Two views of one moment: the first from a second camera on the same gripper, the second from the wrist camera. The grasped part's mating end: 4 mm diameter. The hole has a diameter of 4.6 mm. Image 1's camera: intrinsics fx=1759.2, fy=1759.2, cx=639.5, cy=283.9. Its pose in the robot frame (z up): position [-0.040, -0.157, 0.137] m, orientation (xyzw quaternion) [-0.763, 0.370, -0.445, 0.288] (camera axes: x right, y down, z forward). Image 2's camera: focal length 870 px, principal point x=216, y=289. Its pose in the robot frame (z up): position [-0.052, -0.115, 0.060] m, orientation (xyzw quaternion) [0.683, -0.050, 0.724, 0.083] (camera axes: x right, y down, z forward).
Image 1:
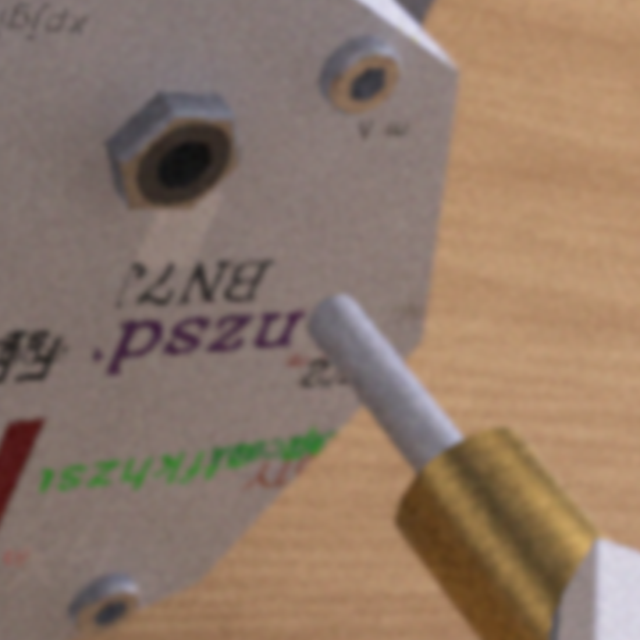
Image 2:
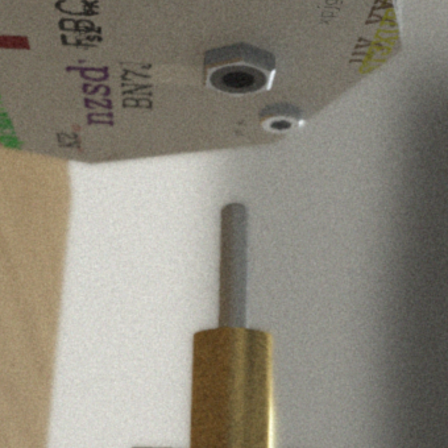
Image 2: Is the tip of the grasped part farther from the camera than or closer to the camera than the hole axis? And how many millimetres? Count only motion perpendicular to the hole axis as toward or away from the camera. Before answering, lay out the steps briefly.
Image 2: leading end at x=235, y=205, hole at x=238, y=79
Image 1: leading end at x=326, y=311, hole at x=184, y=164
Let g be the gap along the axis, d the offset away from image 2's camera, and s the offset to the right in image 2
s ≈ -0.1 mm
In image 2 it looks 16.6 mm out along the axis: 0.88 g + 0.48 d = 16.6
In image 1 it looks 1.6 mm across the axis (right is positive): 0.72 d + 0.7 s = 1.6
Solving: g = 17.6 mm, d = 2.3 mm
=> 2.3 mm farther
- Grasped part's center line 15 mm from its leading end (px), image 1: x=438, y=454
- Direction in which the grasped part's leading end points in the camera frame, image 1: [-0.59, -0.64, 0.49]
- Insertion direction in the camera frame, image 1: [-0.59, -0.64, 0.49]
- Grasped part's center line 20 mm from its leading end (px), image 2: x=232, y=351
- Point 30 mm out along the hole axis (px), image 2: x=234, y=289
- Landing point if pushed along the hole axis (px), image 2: x=237, y=87
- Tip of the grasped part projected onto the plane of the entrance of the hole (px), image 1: x=210, y=163
